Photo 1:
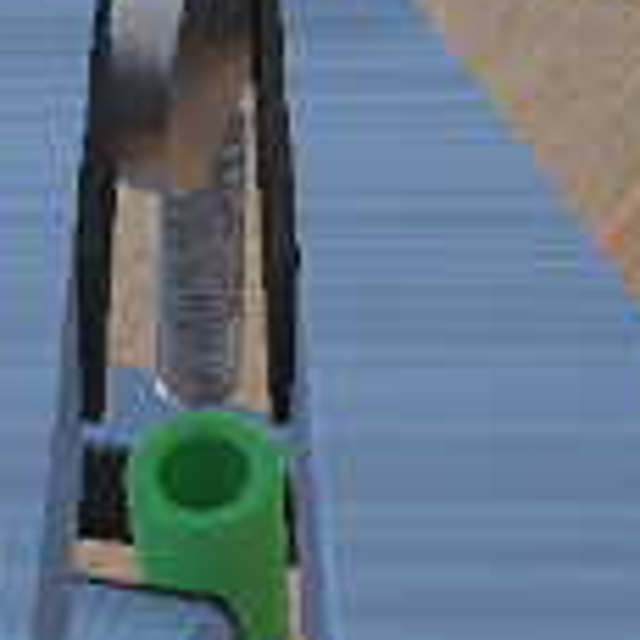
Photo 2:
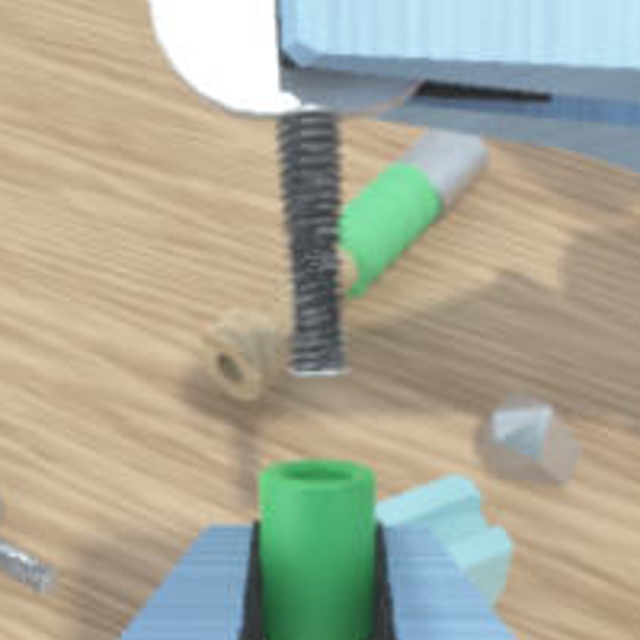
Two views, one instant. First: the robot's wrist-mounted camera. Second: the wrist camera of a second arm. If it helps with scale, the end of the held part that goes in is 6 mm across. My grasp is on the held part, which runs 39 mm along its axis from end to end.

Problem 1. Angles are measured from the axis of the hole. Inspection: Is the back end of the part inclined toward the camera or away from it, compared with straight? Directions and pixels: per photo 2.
The back end is inclined 3° away from the camera.

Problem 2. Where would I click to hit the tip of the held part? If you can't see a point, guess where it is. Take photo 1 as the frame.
(198, 378)

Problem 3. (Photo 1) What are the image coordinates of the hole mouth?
(203, 466)

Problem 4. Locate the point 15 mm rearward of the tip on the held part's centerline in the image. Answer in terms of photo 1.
(199, 205)

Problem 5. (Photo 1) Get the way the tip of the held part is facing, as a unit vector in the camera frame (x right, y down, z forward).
[0.00, 0.83, 0.55]

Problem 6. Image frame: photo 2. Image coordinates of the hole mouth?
(318, 471)

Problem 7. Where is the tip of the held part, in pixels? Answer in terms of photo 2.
(319, 373)

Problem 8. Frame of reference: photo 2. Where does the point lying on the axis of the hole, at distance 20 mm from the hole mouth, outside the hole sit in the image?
(318, 247)

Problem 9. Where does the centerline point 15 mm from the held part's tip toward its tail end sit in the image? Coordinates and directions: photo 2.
(311, 197)

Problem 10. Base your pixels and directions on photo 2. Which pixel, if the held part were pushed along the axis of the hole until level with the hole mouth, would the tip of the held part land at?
(319, 470)

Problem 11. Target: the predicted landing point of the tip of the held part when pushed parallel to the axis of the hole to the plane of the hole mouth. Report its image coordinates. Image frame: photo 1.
(206, 469)
